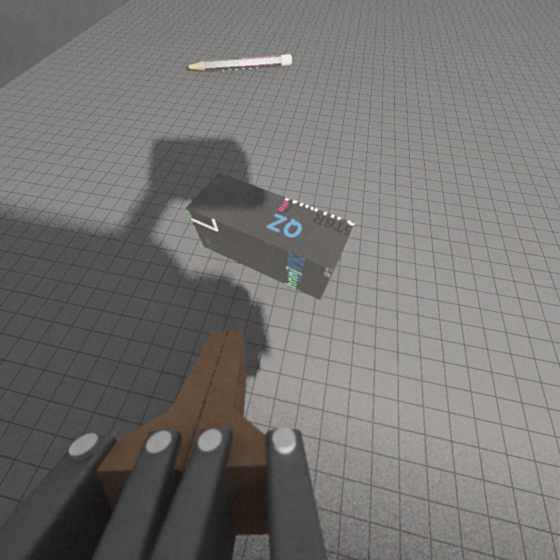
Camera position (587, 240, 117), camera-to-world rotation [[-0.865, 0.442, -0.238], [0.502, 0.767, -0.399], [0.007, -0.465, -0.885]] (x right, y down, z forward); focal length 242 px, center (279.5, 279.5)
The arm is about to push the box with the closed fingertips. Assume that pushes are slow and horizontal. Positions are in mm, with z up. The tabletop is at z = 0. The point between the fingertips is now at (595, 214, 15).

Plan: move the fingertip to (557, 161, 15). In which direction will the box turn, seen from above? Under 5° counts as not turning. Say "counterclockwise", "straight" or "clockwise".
clockwise

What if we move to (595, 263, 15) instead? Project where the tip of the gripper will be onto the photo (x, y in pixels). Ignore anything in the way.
(293, 491)

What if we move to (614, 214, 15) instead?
(184, 381)

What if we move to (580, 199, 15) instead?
(246, 308)
